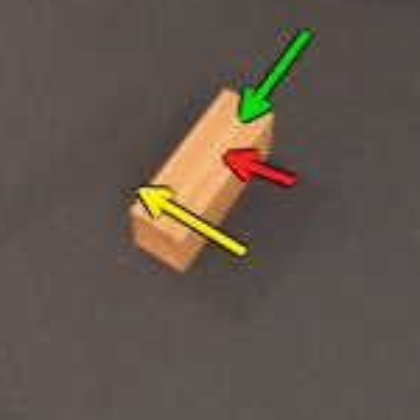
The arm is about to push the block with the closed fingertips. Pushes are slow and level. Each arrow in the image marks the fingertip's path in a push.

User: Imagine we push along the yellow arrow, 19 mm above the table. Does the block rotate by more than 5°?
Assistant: Yes.

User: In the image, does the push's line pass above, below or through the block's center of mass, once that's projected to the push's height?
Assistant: Below it

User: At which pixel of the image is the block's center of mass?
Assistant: (204, 179)

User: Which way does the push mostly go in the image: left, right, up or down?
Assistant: left

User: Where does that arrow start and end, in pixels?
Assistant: From (241, 251) to (143, 191)
